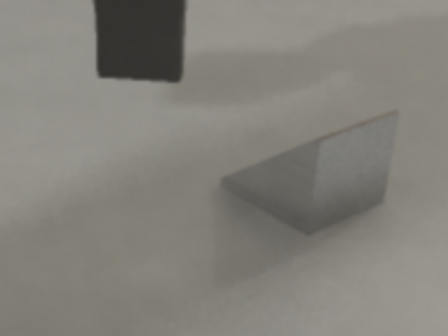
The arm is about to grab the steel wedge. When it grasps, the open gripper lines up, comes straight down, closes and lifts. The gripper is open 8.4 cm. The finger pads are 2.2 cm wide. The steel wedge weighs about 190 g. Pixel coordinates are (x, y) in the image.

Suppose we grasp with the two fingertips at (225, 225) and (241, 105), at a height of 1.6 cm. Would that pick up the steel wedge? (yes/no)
no
